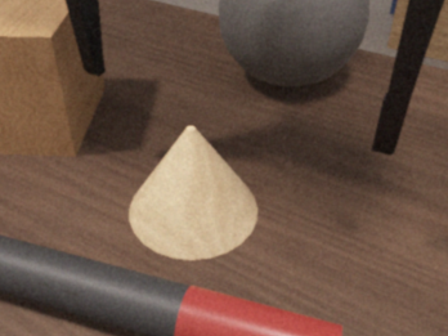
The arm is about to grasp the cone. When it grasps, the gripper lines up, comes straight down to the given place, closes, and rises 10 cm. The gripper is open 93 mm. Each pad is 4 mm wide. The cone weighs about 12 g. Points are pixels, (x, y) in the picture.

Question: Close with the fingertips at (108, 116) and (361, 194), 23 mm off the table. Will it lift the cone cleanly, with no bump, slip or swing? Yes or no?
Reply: No
